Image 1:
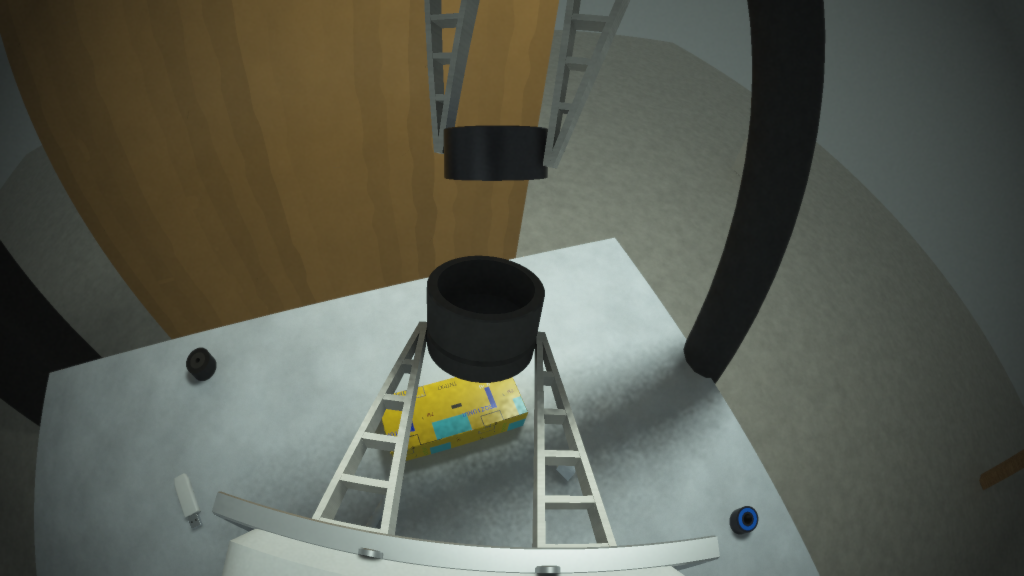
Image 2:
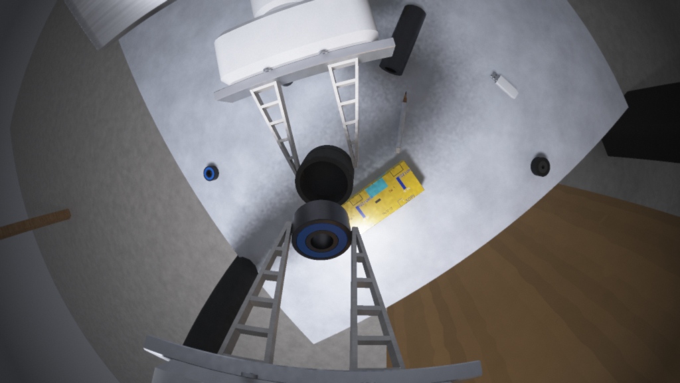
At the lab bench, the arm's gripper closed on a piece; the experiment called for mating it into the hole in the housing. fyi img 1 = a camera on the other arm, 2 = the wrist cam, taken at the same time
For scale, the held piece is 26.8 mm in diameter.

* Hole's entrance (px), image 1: [486, 284]
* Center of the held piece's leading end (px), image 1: [495, 176]
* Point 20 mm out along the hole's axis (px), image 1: [493, 218]
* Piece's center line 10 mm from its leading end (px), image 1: [495, 138]
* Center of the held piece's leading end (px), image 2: [320, 222]
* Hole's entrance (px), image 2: [323, 184]
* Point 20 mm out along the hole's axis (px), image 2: [318, 200]
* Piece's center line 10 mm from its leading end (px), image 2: [321, 237]
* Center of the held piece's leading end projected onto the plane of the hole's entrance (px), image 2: [327, 195]
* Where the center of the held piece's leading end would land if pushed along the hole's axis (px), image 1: [486, 270]

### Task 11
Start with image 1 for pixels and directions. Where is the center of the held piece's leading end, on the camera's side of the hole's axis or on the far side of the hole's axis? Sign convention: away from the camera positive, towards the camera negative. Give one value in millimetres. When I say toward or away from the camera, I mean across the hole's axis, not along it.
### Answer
7.1

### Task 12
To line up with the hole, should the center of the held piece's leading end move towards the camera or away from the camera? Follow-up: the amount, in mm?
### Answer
7.1 mm towards

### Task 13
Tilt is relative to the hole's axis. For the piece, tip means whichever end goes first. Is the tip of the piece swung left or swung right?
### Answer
It's swung right.

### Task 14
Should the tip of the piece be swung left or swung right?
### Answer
It should be swung left.

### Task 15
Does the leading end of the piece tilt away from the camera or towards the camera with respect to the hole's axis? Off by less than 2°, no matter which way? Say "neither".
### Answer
Towards

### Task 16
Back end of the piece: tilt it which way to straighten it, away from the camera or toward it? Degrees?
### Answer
Toward the camera, 14°
